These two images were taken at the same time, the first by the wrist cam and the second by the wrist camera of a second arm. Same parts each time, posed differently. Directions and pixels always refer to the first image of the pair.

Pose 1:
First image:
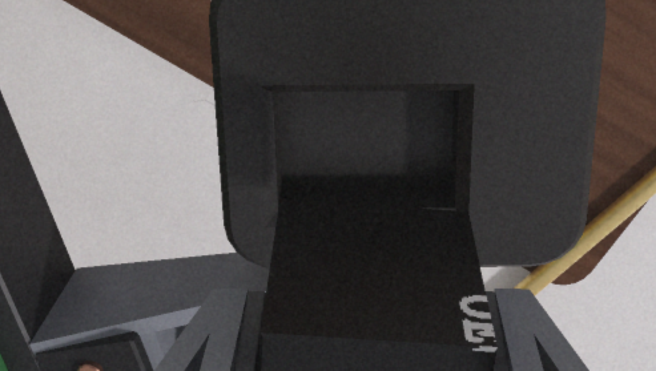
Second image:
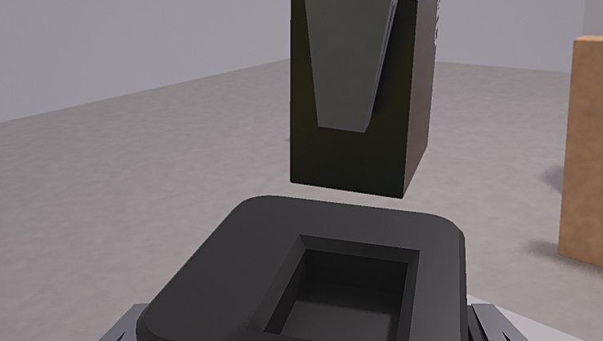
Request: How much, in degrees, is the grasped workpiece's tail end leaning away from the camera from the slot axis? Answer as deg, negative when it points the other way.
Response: 0
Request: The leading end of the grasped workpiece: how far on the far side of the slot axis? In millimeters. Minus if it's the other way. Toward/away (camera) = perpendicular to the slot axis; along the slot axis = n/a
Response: +2.3

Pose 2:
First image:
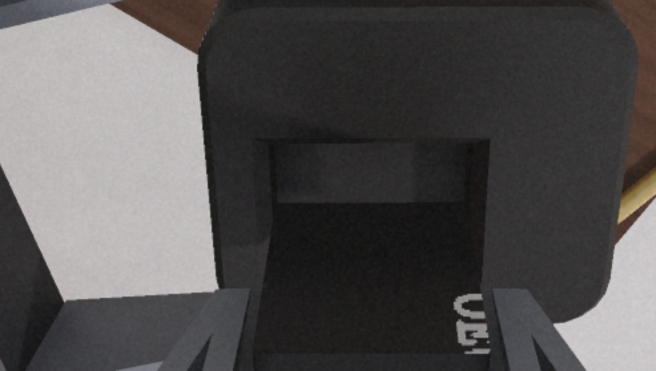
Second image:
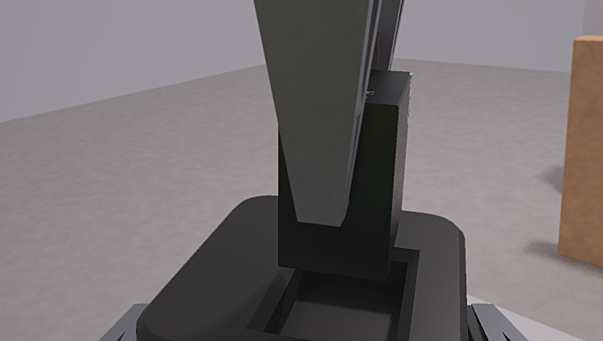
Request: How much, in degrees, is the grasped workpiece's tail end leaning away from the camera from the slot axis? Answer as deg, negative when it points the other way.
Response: 0
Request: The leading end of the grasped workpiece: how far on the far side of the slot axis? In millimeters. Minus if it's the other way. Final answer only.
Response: 0.0
